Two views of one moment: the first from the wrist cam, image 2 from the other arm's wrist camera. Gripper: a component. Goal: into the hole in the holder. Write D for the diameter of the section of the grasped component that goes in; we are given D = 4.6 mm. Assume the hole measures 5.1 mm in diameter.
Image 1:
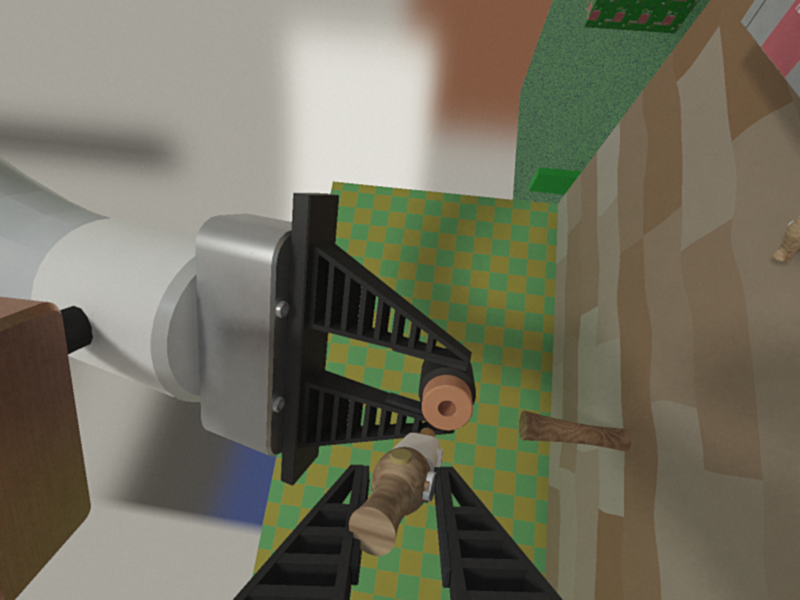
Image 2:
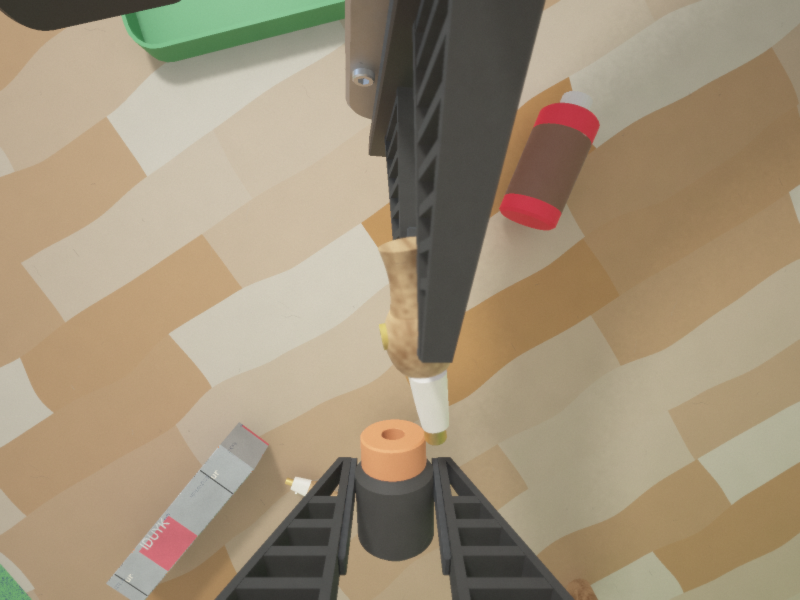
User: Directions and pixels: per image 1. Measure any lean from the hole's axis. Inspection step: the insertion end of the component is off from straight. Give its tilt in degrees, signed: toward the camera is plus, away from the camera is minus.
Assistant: -10°
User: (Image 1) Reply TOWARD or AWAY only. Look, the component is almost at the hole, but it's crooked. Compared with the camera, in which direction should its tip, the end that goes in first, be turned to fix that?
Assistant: TOWARD
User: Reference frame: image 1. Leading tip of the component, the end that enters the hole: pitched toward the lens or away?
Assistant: Away
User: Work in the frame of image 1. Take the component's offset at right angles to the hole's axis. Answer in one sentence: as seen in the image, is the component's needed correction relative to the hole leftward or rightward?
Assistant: Its needed correction is rightward.
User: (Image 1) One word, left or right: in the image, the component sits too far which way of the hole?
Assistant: left
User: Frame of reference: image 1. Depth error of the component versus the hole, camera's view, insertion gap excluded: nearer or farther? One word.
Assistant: farther
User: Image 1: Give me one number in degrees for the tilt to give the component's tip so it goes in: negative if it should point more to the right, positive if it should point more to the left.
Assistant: +12°
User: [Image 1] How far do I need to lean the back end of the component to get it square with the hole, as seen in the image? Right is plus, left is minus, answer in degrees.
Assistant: 12°
